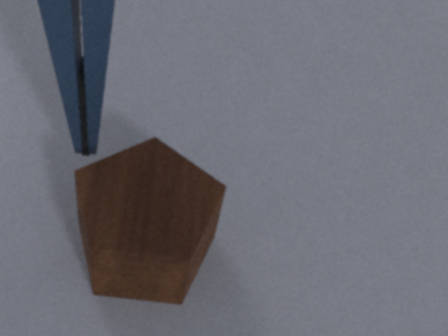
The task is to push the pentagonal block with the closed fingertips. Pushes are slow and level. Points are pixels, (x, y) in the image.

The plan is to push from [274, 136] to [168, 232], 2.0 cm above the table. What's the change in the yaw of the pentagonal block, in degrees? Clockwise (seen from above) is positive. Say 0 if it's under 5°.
40
